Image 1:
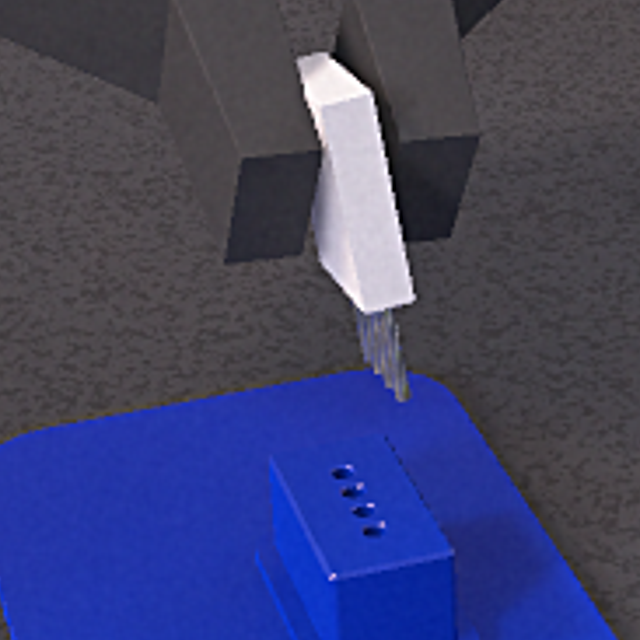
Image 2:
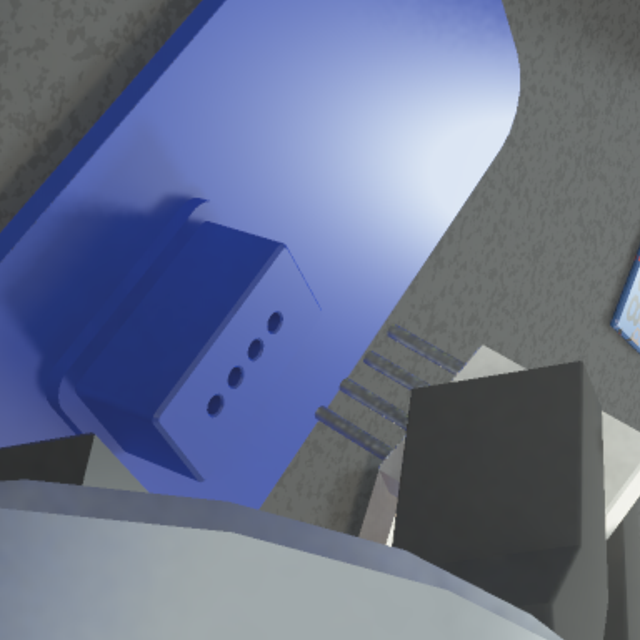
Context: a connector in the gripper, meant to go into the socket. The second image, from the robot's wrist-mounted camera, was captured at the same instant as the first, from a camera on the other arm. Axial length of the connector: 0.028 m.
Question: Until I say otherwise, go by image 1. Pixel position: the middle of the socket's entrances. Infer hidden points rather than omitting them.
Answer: (358, 500)
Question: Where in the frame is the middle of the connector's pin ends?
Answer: (387, 378)
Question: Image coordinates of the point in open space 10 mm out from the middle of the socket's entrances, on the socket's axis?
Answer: (353, 407)
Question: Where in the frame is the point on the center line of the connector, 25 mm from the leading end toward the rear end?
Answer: (330, 114)
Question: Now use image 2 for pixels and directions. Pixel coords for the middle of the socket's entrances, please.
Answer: (245, 363)
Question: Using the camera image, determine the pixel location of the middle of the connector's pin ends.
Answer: (356, 370)
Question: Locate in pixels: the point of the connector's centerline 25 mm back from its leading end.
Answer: (577, 502)
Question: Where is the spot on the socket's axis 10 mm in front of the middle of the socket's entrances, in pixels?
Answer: (327, 391)
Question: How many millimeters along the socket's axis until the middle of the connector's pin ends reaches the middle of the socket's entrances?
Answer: 13.4 mm
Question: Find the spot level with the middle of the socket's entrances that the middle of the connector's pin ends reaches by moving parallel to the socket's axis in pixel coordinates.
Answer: (244, 332)
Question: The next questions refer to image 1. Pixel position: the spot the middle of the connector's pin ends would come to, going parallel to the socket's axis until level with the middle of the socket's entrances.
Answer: (393, 503)
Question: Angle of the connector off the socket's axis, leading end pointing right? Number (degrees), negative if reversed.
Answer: 9
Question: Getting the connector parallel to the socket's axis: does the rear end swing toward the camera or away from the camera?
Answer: Toward
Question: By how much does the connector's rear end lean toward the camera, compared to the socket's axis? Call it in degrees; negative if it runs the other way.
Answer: -7
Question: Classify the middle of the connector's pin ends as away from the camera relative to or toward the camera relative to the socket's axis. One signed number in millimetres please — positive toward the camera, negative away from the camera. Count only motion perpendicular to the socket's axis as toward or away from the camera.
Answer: 0.9
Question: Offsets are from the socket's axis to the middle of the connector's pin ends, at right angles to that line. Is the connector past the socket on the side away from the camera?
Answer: No
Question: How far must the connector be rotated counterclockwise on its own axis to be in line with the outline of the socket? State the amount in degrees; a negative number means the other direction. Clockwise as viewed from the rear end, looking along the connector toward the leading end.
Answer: 0
